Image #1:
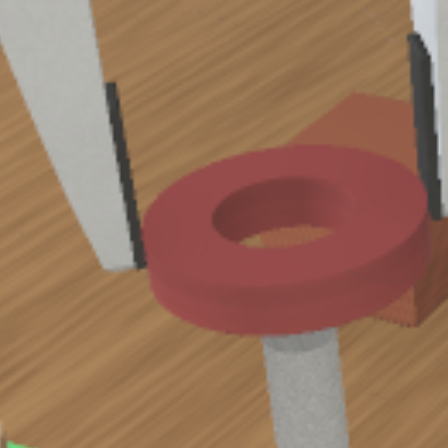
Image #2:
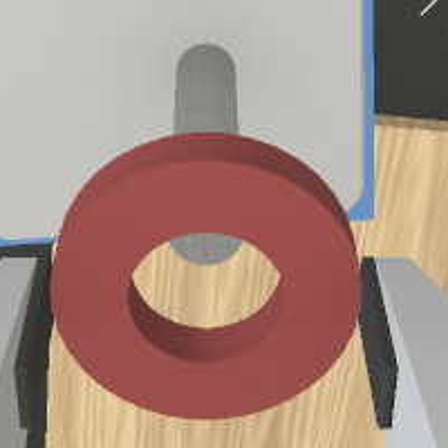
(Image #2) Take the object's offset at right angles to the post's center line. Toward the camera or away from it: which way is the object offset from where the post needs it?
Toward
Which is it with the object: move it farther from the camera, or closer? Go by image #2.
Move it farther from the camera, 1 mm.
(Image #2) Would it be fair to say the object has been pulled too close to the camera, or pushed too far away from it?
pulled
